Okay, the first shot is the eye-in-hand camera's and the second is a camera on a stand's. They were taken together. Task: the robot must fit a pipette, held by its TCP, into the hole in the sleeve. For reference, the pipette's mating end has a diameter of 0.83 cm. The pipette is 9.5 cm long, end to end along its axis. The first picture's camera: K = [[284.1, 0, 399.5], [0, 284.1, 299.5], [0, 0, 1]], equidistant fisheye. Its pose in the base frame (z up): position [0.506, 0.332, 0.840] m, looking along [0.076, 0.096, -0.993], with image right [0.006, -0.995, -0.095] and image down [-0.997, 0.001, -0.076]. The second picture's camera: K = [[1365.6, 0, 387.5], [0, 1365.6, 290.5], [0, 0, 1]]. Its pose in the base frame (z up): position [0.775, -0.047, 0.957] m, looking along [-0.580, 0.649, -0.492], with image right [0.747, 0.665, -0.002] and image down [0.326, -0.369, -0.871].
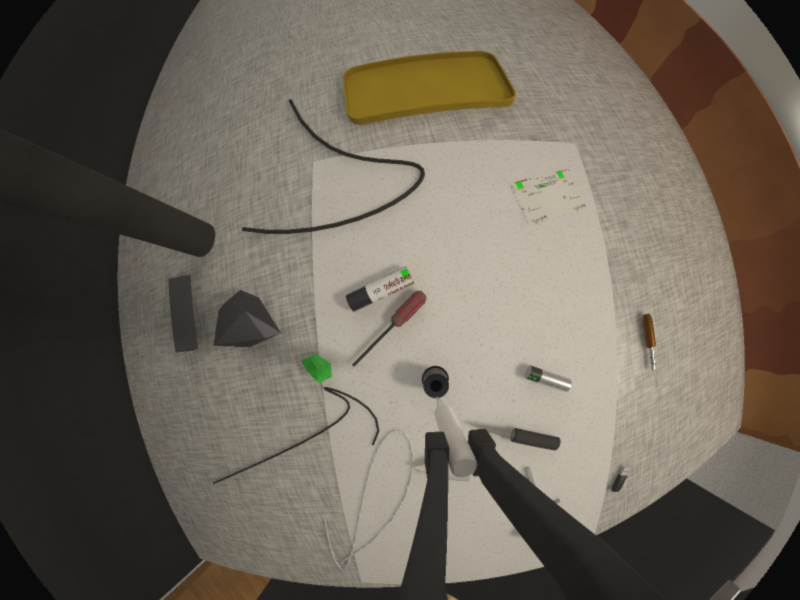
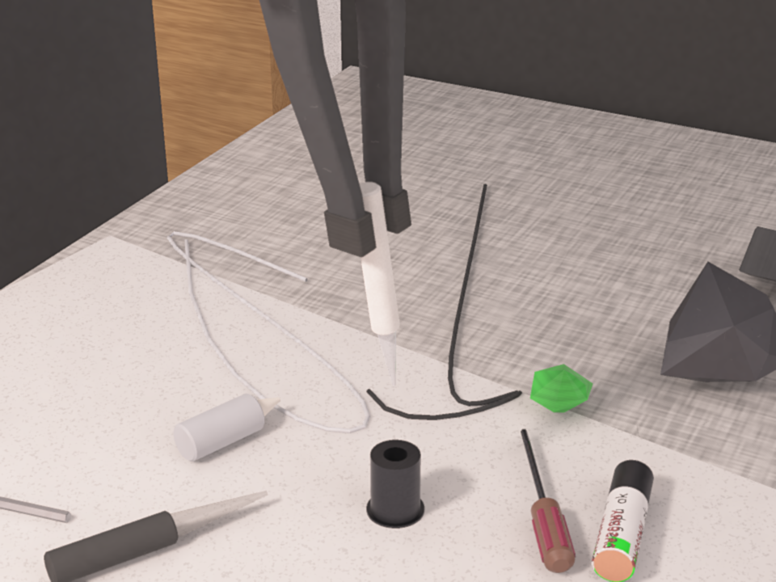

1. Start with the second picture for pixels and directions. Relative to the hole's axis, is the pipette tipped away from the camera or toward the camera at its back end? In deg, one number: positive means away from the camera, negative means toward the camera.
-1
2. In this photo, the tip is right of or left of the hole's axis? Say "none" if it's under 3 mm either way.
none
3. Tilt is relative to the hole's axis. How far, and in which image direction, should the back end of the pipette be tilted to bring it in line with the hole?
7° to the right
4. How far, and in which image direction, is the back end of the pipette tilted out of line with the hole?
7° to the left
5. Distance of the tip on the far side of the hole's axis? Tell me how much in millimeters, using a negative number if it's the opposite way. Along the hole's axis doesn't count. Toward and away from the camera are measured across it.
0.5
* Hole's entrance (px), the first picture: [436, 386]
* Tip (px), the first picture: [437, 397]
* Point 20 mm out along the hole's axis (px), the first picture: [436, 391]
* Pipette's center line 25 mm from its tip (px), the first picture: [442, 410]
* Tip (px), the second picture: [394, 384]
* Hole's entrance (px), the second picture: [395, 454]
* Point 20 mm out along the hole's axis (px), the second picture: [395, 417]
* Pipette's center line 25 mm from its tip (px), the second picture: [387, 336]
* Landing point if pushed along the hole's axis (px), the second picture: [394, 453]
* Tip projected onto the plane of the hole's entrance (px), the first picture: [436, 386]
